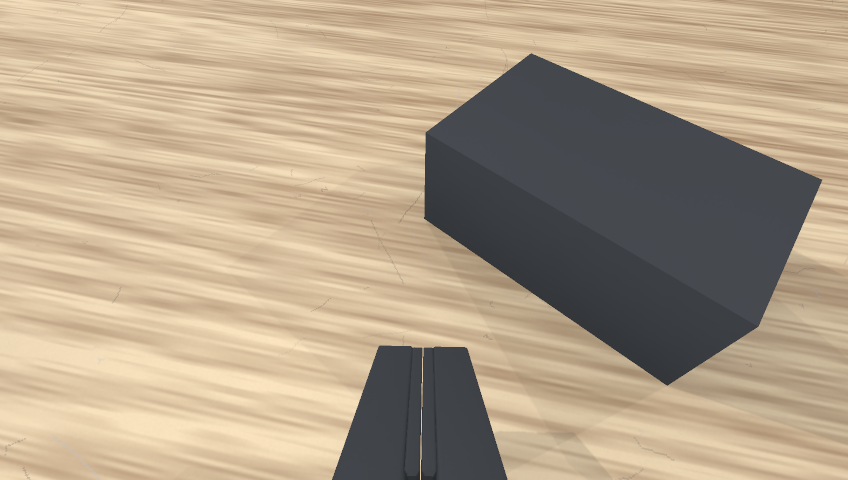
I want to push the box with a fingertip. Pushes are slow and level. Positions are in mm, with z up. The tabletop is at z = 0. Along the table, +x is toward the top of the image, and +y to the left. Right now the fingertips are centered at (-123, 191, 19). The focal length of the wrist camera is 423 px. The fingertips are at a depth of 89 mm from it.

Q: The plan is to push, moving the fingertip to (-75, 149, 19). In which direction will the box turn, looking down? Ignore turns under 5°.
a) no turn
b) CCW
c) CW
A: a

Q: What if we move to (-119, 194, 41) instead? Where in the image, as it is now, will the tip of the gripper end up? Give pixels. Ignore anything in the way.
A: (406, 332)

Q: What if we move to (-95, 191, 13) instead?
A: (422, 288)

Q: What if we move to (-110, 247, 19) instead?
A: (176, 333)
